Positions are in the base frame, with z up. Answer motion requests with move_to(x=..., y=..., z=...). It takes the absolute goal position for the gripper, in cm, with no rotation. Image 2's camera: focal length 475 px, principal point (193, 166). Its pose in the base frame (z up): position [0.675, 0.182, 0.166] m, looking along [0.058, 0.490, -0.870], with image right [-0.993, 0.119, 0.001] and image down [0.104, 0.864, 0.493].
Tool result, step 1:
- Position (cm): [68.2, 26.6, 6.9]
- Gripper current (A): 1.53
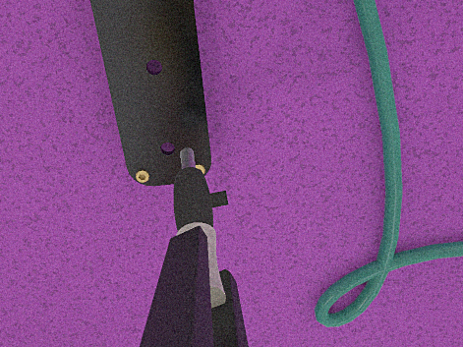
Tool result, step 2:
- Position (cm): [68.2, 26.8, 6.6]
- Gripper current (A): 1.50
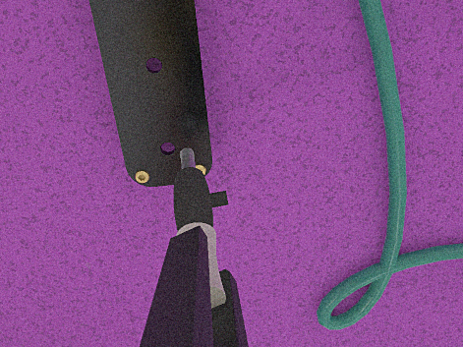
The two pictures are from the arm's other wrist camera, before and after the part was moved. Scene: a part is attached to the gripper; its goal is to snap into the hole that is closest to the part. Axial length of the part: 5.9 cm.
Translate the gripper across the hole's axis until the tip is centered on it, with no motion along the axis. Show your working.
Now at [68.2, 26.8, 6.6]
Move by [0.7, 0.2, 0.0]
x: 68.2 + 0.7 = 68.9
y: 26.8 + 0.2 = 27.0
z: 6.6 + 0.0 = 6.6
Final answer: move_to(x=68.9, y=27.0, z=6.6)
